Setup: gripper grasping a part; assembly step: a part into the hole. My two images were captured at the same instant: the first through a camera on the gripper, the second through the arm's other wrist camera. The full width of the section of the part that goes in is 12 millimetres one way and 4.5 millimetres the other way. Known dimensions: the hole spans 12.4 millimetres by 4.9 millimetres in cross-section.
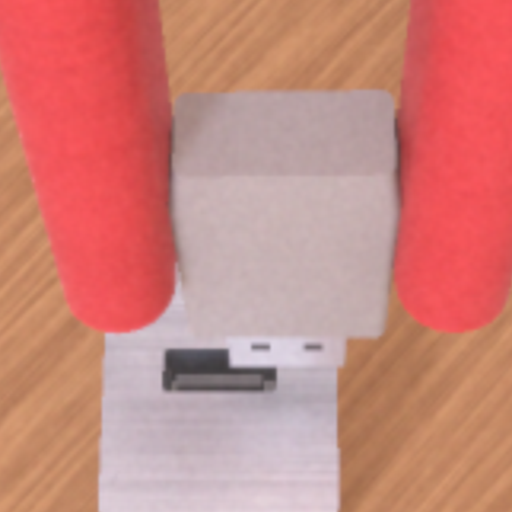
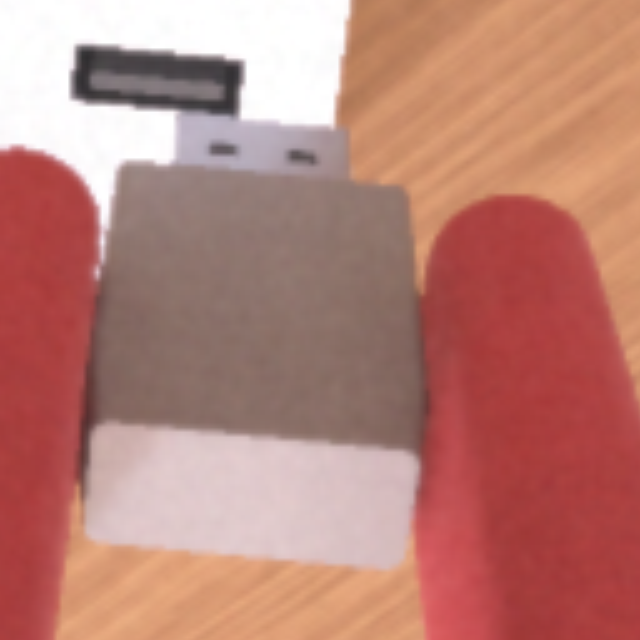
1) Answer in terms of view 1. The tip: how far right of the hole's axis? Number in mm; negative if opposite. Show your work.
Tip at (287, 347), hole at (219, 370)
Gap along the axis ≈ 8.2 mm
Pushed straight in, it lands at (287, 371)
Its miss has a component of 68.1 px right
Scale that way ≈ 9.1 px/mm
Offset = 68.1 / 9.1 = 7.5 mm
=> 7.5

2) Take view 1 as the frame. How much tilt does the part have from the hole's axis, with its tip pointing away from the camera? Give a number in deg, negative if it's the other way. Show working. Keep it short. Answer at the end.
Tip at (287, 347)
30 mm back along its center line: (285, 215)
If it were straight, that would be at (287, 237)
The difference has a component of 23.0 px away from the camera
At about 10.76 px/mm, that's 23.0 / 10.76 = 2.1 mm
Its rear end leans asin(2.1 / 30) = 4° that way, so its tip points towards the camera
=> -4

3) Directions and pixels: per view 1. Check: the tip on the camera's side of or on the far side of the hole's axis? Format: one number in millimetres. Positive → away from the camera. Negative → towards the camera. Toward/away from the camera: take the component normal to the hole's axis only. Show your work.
View 1: tip at (287, 347), hole at (219, 370)
View 2: tip at (260, 147), hole at (157, 80)
Let g be the gap along the axis, d the offset away from view 1's camera, and s the offset to the right in view 1
s ≈ 7.5 mm
In view 1 it looks 1.3 mm out along the axis: 0.3 g + 0.95 d - 0.07 s = 1.3
In view 2 it looks 3.8 mm out along the axis: 0.46 g - 0.88 d - 0.07 s = 3.8
Solving: g = 8.2 mm, d = -0.7 mm
=> -0.7
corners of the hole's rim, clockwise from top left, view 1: (163, 349), (275, 348), (276, 392), (162, 392)
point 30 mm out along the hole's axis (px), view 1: (205, 271)
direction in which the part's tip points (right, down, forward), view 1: [0.05, 0.41, 0.91]
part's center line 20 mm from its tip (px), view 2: (256, 284)
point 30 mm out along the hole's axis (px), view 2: (134, 307)
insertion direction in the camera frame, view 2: [0.01, -0.55, 0.83]
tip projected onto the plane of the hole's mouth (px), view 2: (261, 92)
